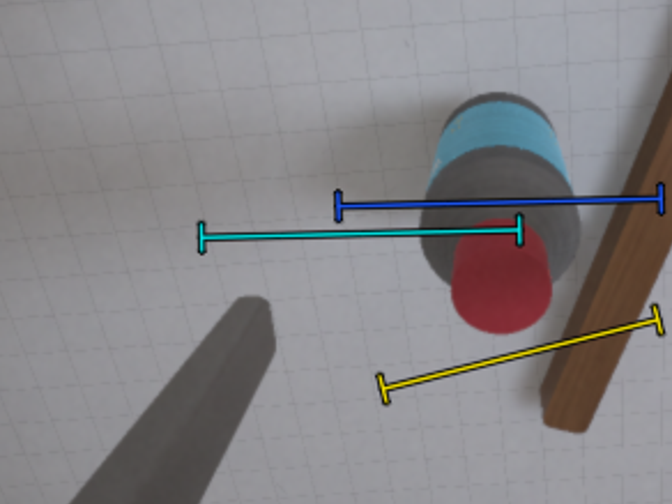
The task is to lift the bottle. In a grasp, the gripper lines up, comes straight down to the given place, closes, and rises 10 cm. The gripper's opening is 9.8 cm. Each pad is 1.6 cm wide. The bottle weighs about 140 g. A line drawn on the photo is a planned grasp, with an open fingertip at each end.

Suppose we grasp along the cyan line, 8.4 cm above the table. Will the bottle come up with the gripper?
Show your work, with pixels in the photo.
Open fingertips: (201, 237) and (519, 230)
Way in: a finger hits the bottle at (541, 287).
Answer: No
